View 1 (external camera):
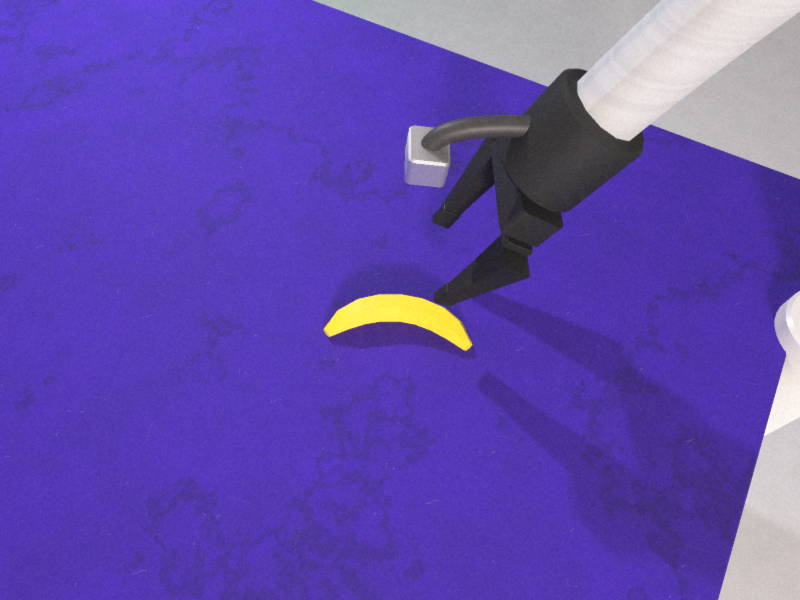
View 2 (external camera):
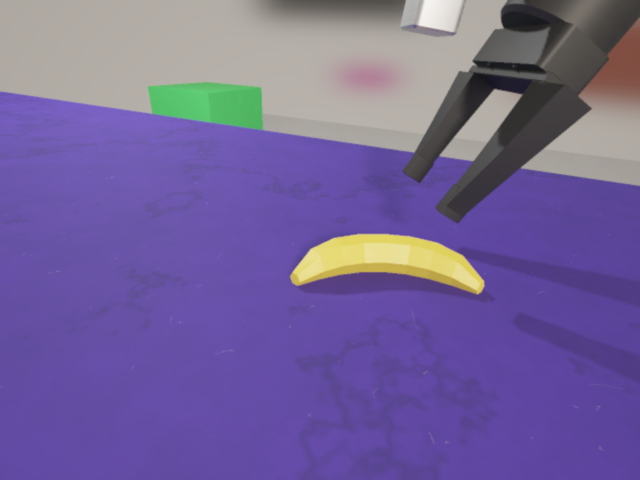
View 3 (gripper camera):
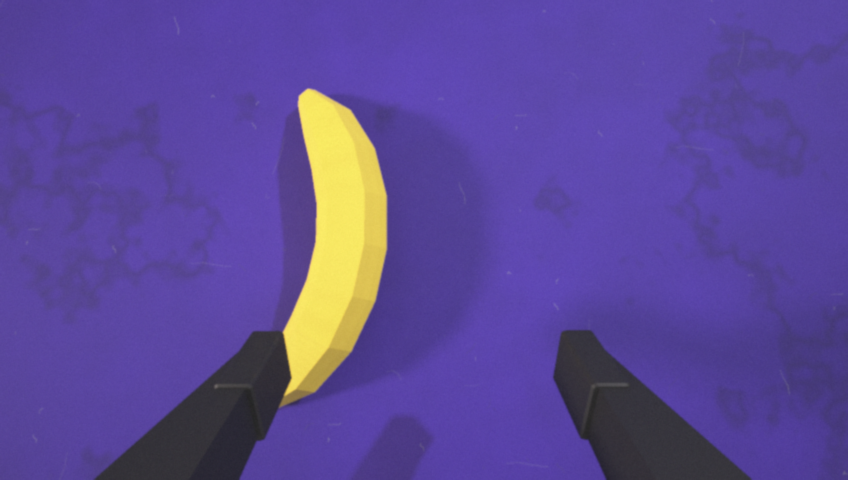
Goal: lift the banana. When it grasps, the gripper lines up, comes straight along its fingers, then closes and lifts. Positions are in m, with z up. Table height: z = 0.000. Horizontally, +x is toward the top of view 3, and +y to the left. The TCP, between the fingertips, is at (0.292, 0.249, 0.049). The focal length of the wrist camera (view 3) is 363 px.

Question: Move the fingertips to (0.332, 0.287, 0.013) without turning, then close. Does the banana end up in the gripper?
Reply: Yes.

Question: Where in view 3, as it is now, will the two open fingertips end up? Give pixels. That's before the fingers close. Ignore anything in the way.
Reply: (231, 235) and (422, 234)

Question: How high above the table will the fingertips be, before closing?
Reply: 0.013 m

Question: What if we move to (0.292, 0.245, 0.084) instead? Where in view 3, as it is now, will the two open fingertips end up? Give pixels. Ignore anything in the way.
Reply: (240, 390) and (641, 389)
